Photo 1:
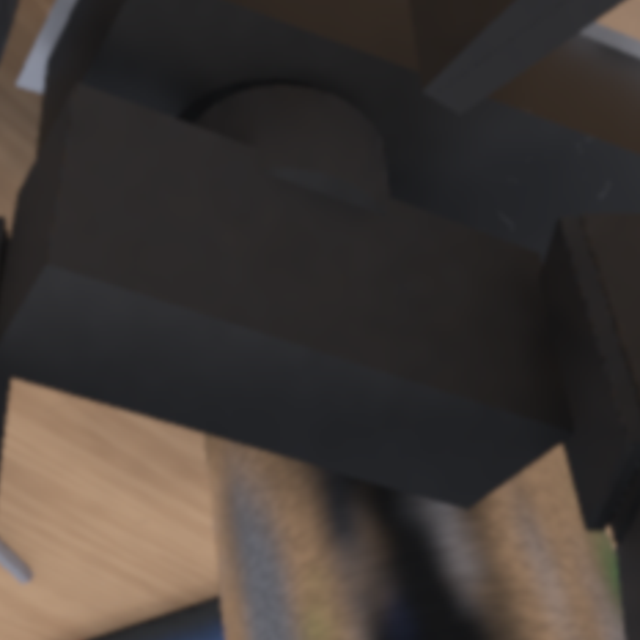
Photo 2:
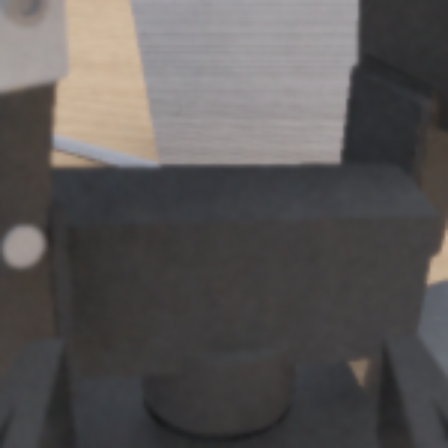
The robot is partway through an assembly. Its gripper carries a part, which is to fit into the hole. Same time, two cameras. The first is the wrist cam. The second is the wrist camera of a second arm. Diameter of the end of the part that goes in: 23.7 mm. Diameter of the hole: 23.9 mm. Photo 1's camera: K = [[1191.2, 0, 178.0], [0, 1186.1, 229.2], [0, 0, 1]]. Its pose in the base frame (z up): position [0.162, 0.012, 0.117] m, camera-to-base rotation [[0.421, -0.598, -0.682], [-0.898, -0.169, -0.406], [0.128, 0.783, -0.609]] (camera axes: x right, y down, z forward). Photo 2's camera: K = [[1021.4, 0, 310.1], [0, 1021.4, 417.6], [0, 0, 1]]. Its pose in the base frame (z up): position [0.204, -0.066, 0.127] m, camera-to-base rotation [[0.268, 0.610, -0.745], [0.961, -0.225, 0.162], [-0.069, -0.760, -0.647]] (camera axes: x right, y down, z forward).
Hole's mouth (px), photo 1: (263, 153)
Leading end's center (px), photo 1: (281, 157)
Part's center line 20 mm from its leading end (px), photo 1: (282, 292)
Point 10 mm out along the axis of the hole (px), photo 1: (267, 216)
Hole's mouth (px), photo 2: (217, 395)
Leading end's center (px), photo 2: (217, 391)
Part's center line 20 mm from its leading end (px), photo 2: (224, 278)
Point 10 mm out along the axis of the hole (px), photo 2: (218, 343)
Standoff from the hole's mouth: 3.0 mm
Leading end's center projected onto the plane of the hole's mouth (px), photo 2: (217, 406)
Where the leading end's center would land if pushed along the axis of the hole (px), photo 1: (280, 139)
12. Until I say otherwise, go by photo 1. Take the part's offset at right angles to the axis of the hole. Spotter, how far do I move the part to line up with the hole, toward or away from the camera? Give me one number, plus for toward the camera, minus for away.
-2.1 mm
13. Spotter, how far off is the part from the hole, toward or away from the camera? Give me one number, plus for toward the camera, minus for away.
+2.1 mm
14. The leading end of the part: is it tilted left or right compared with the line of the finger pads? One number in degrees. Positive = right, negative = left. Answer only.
3
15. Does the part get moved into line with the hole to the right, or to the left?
left
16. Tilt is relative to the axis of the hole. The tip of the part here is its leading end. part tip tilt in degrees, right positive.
3
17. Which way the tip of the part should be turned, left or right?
It should be turned to the left.
